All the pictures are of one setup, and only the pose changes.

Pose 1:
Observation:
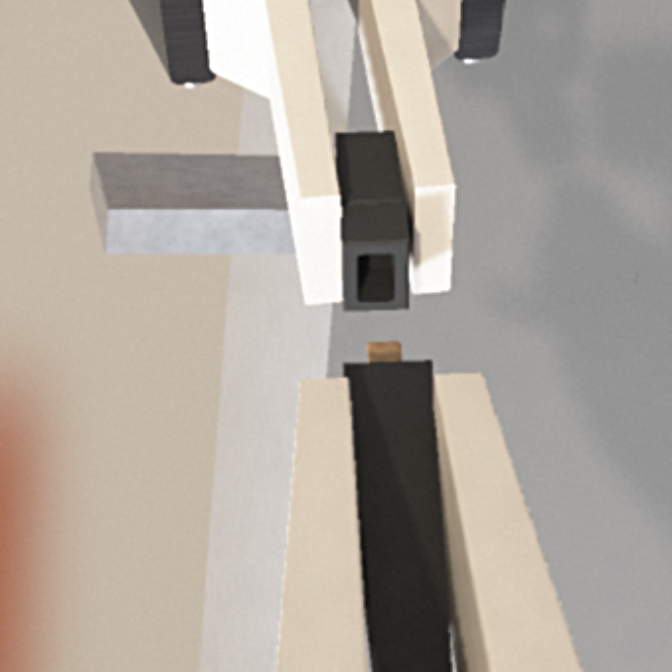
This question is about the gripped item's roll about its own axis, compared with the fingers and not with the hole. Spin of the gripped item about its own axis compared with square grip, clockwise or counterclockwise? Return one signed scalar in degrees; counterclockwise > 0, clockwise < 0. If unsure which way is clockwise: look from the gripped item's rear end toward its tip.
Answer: 0

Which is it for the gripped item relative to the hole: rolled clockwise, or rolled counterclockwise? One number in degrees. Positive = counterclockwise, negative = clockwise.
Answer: 0

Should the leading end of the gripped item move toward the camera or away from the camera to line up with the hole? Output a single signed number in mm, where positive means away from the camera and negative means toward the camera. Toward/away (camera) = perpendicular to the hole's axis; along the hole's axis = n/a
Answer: 0
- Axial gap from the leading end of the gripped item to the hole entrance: 14 mm

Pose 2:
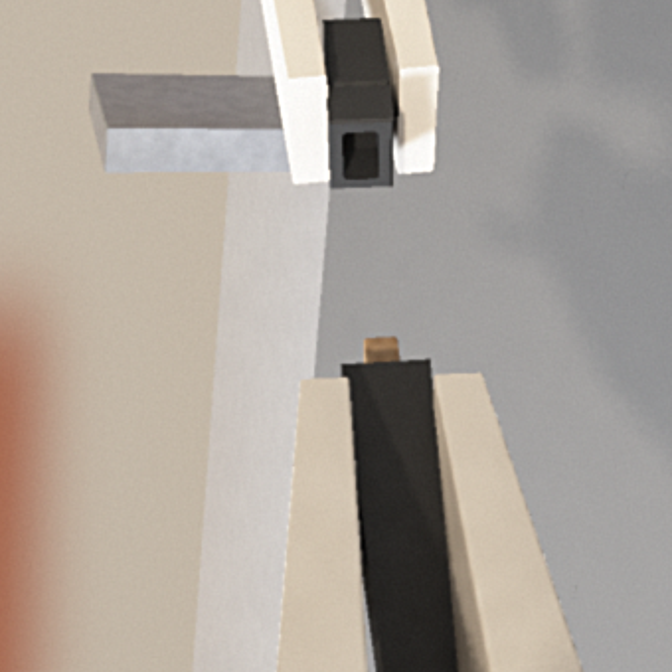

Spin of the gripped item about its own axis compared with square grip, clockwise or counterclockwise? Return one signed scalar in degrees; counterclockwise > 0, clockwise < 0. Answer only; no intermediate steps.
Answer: 0

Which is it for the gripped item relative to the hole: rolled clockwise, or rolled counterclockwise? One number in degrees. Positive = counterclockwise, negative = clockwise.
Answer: 0

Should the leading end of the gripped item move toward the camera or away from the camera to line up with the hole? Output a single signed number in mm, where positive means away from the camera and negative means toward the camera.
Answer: -8
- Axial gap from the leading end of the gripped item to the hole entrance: 25 mm

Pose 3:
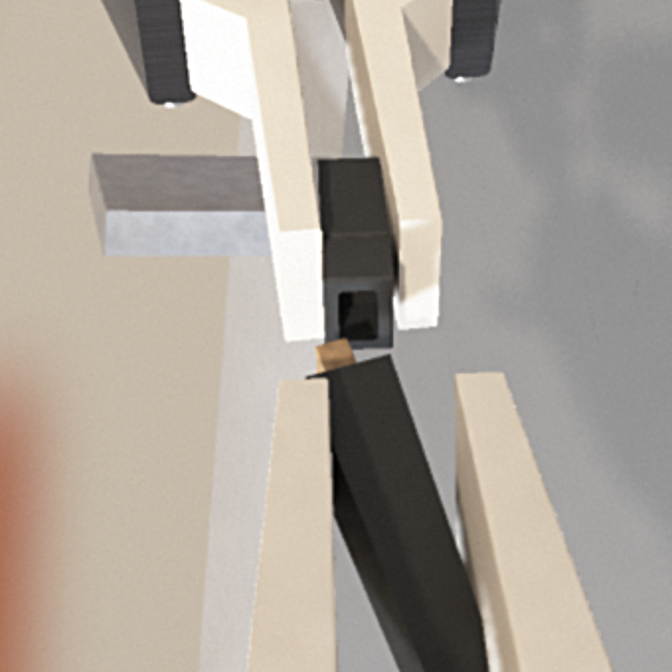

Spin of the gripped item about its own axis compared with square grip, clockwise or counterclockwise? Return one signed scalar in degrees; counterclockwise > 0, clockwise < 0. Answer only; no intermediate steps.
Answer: -1

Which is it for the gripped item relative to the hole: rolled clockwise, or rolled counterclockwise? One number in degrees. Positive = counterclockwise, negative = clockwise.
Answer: 0

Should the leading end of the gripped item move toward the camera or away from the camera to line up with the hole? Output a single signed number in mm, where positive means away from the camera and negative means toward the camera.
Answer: 0
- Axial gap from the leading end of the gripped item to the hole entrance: 6 mm
